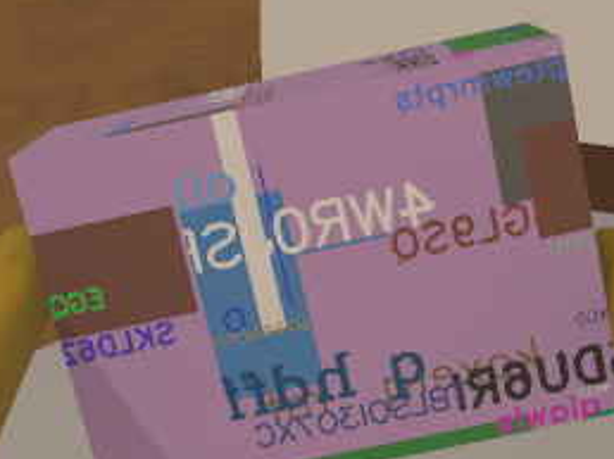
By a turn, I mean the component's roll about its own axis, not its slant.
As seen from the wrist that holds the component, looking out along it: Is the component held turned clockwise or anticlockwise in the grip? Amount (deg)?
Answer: Anticlockwise, 12.4°
